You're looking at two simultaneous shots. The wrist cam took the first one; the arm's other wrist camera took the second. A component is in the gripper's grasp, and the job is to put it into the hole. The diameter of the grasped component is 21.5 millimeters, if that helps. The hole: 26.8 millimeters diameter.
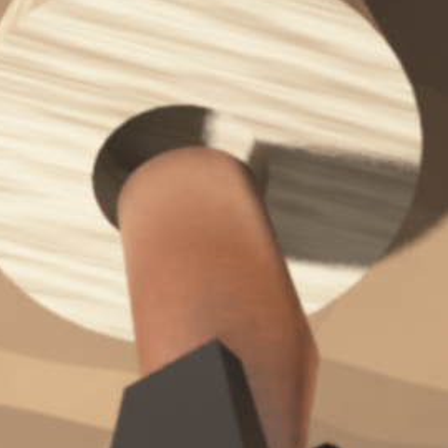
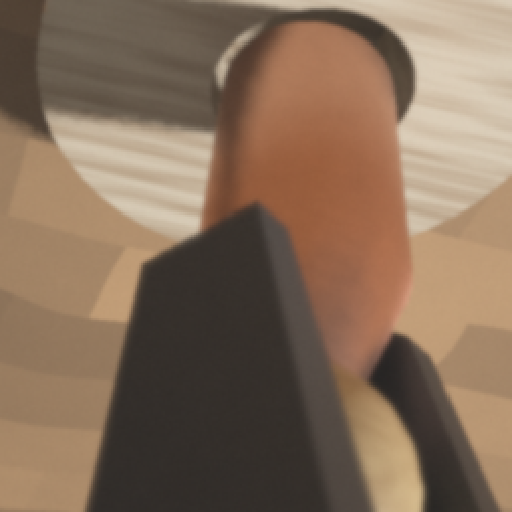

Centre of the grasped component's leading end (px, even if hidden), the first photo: [188, 203]
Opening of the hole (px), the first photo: [179, 183]
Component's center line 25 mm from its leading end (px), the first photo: [219, 331]
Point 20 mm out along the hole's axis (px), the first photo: [183, 270]
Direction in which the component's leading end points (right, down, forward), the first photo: [-0.12, -0.69, 0.71]
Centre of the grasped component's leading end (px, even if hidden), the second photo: [306, 93]
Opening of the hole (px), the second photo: [312, 92]
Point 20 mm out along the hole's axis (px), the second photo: [332, 206]
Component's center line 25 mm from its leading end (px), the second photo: [302, 229]
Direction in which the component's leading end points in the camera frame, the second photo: [0.14, -0.57, 0.81]
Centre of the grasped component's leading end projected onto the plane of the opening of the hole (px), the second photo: [304, 81]
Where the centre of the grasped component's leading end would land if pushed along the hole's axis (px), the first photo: [187, 193]
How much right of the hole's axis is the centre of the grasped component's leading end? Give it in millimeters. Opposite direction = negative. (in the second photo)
-0.8
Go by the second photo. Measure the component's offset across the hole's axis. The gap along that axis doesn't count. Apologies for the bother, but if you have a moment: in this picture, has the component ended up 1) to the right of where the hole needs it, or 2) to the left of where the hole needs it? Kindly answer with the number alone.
2
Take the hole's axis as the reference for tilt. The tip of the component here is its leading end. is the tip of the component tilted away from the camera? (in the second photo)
yes
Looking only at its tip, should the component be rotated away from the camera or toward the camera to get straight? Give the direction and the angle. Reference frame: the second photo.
Toward the camera, 6°
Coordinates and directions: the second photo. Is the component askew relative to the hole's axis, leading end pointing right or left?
Right
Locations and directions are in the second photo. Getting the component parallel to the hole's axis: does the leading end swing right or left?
Left
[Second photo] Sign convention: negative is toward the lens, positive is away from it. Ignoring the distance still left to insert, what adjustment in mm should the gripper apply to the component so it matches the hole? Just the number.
2.1
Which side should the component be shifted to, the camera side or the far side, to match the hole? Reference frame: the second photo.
The far side, 2.1 mm.
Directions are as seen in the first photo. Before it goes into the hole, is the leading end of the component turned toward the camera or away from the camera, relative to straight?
toward
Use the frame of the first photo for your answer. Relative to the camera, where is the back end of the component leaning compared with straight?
Away from the camera
